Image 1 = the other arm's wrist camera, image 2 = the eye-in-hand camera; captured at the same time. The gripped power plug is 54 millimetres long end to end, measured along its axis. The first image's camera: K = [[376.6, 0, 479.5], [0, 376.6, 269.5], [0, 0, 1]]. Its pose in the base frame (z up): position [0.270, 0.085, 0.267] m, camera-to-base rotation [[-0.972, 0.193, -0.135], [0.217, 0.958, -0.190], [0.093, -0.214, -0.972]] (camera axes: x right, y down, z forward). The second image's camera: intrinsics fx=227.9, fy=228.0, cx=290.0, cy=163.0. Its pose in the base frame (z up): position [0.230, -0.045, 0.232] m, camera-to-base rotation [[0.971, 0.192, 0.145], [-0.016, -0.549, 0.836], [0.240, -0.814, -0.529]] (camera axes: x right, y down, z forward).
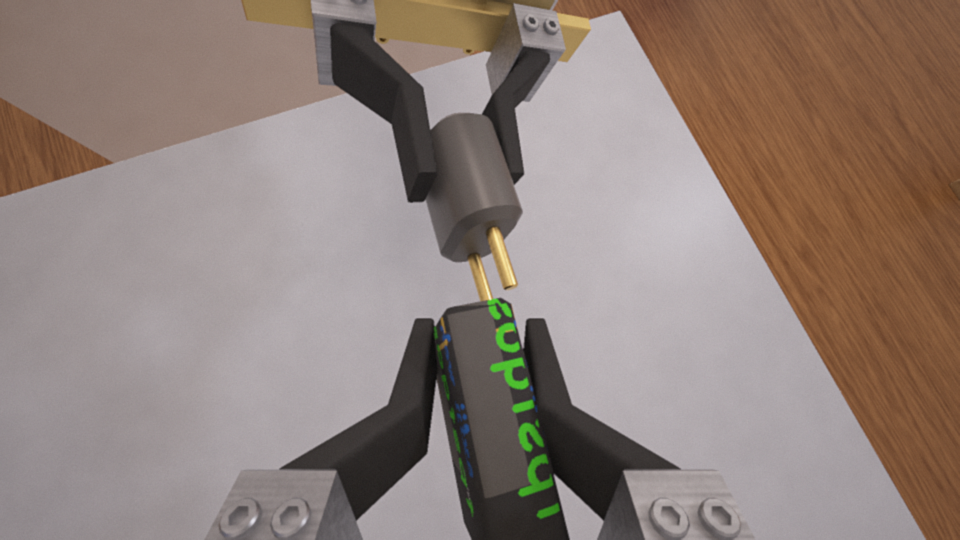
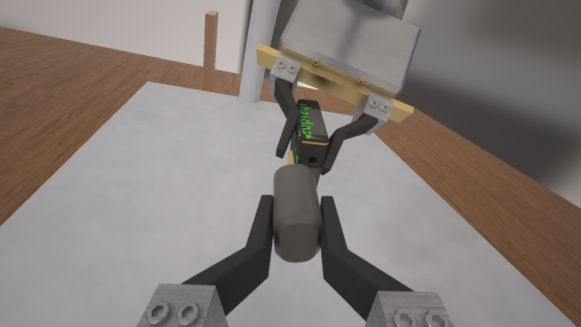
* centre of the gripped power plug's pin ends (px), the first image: (499,298)
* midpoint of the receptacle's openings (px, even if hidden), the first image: (456,319)
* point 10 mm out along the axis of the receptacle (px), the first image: (449,287)
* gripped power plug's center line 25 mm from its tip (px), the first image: (475,223)
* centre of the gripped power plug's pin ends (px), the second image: (291,165)
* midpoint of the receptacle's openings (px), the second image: (309,172)
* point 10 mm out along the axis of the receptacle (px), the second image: (311,182)
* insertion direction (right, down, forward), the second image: [-0.01, -0.58, 0.81]
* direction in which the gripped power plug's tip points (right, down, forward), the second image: [-0.05, -0.63, 0.77]
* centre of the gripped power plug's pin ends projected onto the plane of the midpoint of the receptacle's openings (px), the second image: (291,162)
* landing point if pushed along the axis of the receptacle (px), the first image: (501,307)
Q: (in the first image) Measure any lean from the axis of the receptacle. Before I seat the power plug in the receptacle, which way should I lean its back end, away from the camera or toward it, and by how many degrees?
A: Toward the camera, by 2 degrees.
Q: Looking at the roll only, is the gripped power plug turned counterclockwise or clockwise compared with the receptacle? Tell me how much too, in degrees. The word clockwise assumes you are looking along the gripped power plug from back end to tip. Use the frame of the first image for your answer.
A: 8° counterclockwise
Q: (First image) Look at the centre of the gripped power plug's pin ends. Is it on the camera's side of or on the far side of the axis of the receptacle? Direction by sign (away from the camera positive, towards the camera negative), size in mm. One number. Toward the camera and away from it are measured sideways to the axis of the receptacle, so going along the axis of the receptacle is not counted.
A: -3
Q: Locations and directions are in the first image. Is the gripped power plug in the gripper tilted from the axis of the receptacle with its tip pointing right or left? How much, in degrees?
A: 4° right
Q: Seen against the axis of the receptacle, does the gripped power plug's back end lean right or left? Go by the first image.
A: left
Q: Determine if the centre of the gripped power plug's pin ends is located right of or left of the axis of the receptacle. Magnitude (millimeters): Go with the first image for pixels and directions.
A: 14 mm right
